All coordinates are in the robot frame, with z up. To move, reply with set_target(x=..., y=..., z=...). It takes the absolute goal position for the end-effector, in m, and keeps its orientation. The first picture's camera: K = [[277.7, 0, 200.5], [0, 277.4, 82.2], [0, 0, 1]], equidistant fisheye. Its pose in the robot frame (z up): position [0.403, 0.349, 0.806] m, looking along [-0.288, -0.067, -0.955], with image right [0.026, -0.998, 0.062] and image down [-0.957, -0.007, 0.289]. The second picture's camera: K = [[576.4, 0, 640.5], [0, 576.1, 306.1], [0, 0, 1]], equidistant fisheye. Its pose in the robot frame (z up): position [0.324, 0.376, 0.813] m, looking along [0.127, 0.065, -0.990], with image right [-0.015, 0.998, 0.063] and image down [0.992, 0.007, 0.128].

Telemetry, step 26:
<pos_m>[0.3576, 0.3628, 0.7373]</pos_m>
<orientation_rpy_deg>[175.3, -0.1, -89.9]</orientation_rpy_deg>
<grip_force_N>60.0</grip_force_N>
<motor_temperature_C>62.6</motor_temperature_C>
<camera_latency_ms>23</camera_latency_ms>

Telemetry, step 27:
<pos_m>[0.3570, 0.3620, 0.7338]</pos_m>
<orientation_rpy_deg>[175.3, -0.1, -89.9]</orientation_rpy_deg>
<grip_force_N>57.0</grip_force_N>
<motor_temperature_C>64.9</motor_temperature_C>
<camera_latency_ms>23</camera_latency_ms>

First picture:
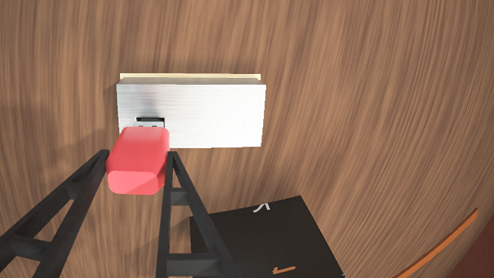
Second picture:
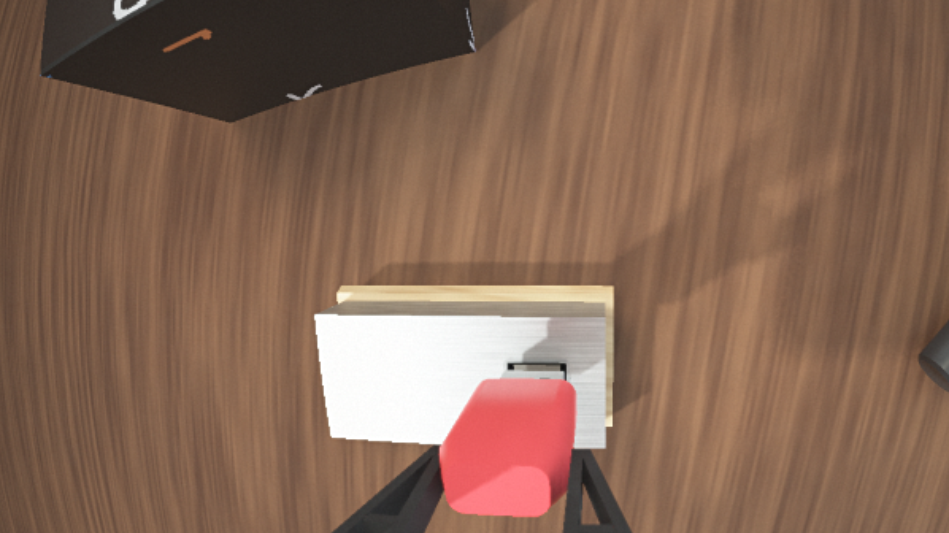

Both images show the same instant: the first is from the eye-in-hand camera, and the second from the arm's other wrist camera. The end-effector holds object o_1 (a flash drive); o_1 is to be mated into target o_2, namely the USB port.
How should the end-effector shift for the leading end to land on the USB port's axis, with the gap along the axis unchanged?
set_target(x=0.3570, y=0.3620, z=0.7338)
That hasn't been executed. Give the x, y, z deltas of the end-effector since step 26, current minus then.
[-0.0006, -0.0008, -0.0035]
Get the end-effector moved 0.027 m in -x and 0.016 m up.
set_target(x=0.3300, y=0.3620, z=0.7498)
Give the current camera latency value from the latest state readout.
23 ms
